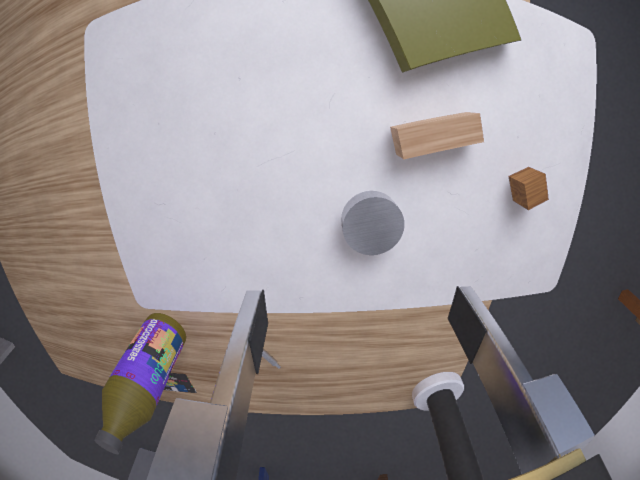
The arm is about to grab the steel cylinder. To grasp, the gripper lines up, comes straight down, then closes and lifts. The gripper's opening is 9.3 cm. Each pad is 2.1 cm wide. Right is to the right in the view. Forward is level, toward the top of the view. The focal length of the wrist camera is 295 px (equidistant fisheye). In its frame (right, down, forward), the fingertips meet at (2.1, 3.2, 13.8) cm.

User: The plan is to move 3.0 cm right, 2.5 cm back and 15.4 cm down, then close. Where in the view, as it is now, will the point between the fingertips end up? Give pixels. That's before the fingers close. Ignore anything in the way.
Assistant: (370, 228)

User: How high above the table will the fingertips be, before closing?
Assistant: 1.9 cm

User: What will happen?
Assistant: It's held firmly, and lifts cleanly.
